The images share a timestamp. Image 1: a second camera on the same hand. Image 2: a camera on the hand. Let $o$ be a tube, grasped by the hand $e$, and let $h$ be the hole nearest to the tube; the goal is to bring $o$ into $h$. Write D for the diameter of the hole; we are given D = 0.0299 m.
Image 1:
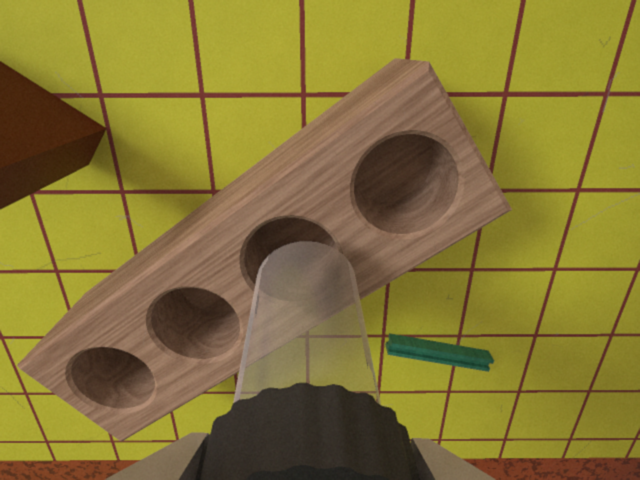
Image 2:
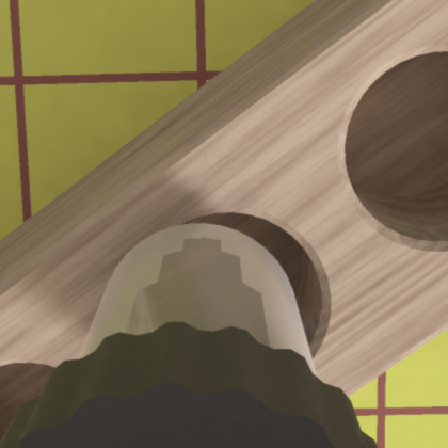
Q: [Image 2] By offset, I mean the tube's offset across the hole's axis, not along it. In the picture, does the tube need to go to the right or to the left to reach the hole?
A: It needs to go to the right.
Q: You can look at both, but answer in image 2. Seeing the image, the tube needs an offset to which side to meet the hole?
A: The right
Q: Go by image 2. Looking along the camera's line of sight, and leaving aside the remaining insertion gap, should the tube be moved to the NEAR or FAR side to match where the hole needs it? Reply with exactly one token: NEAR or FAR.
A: FAR
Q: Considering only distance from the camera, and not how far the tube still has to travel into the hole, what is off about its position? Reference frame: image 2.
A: It is too close to the camera
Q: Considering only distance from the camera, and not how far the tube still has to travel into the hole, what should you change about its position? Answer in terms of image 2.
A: Move it farther from the camera
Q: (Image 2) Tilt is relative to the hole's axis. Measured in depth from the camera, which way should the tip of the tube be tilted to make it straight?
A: Toward the camera
